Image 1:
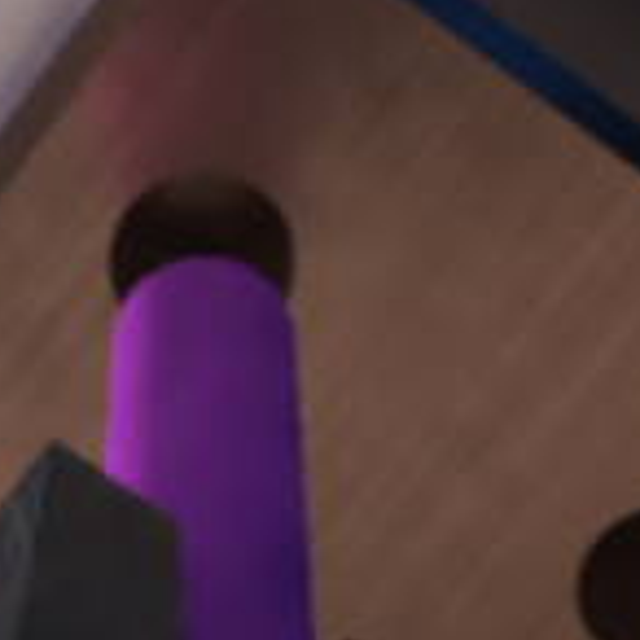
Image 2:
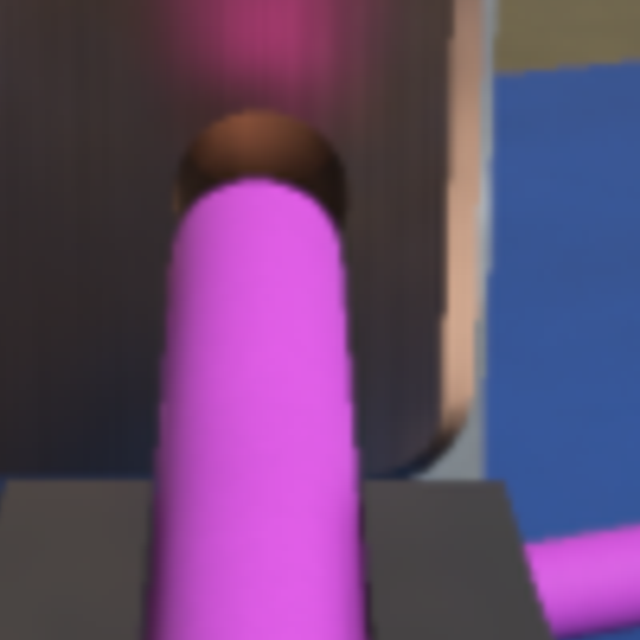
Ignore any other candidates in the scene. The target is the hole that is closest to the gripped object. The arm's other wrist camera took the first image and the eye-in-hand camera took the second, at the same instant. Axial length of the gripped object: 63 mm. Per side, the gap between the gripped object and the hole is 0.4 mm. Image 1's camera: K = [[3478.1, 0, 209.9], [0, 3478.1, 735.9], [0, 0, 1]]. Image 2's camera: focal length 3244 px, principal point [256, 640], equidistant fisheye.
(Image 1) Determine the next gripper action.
It's lined up and straight, so push it straight in.
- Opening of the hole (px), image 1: [202, 263]
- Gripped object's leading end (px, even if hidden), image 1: [205, 335]
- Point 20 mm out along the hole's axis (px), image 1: [201, 411]
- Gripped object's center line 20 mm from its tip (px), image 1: [204, 501]
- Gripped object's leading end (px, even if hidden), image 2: [256, 254]
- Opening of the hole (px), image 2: [260, 195]
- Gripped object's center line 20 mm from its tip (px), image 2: [256, 406]
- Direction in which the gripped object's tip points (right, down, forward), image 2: [0.00, -0.45, 0.89]
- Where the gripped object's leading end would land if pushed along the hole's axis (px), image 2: [256, 193]
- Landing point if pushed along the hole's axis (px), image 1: [205, 268]
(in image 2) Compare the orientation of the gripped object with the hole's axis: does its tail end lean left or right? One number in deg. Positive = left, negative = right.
0
